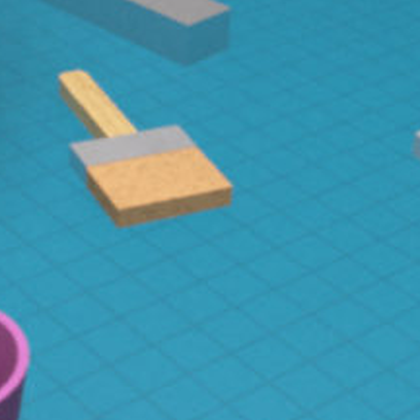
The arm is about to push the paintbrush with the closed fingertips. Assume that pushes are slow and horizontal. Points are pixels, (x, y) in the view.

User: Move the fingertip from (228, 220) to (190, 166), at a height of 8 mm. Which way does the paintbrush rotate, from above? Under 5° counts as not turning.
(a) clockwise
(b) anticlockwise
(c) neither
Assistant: b
